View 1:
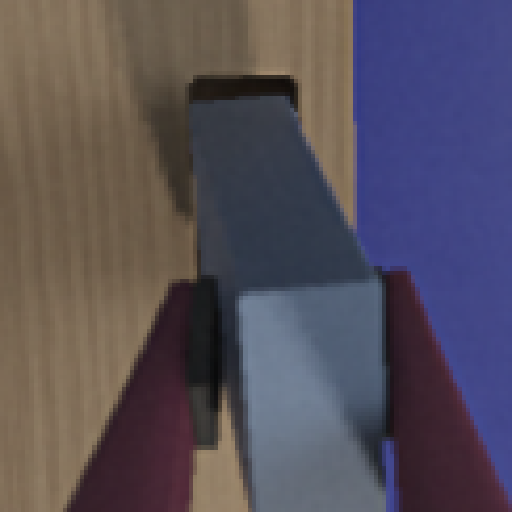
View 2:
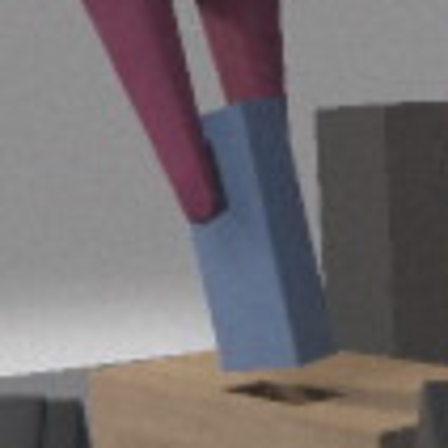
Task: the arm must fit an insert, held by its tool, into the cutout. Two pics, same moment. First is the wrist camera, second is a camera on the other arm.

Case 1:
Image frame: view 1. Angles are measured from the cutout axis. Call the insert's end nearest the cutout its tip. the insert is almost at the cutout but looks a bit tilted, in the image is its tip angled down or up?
its tip is angled up.
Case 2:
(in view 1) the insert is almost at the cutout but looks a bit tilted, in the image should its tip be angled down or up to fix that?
its tip should be angled down.
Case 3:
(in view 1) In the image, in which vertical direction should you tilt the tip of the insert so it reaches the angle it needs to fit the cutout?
Down
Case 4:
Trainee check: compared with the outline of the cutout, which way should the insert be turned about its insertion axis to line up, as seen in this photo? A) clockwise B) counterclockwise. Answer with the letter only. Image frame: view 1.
A
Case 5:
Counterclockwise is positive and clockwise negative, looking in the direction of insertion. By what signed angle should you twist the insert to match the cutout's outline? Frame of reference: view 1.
-2°
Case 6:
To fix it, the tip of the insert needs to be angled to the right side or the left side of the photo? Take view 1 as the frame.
It needs to be angled to the right side.
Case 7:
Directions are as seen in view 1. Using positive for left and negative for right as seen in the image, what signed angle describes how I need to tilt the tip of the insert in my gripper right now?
-6°
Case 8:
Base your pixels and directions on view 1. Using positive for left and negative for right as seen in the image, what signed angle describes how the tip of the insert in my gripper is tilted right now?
6°
